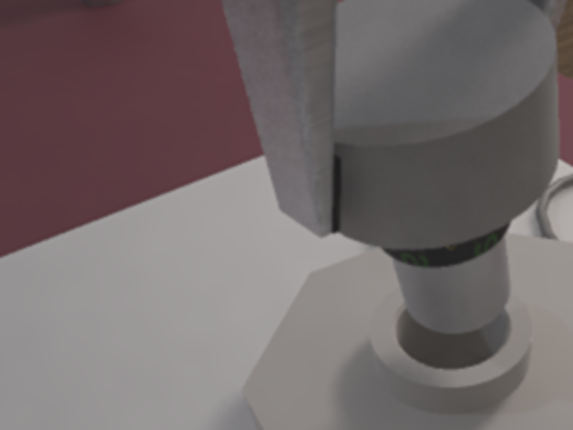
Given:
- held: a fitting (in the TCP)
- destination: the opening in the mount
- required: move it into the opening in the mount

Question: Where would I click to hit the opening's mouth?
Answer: (451, 325)

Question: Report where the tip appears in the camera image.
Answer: (458, 294)

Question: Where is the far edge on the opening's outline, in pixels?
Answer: (450, 288)

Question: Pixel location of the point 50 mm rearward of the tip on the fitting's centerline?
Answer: (418, 100)

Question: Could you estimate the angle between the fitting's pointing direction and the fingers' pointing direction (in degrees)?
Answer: 16 degrees

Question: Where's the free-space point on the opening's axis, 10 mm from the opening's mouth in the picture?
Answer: (450, 295)

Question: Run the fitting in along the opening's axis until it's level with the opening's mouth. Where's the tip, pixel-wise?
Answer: (458, 339)

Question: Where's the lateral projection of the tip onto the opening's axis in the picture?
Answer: (450, 280)

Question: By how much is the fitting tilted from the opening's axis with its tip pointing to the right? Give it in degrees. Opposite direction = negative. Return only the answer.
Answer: 7

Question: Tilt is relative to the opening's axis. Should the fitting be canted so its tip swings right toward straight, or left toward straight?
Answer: Left

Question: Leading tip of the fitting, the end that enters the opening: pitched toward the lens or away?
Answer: Away

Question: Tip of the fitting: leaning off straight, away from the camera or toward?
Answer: Away

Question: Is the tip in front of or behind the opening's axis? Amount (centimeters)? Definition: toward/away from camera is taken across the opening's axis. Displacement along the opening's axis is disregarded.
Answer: In front, 0.5 cm

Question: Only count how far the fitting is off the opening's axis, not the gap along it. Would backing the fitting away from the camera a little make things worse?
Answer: No
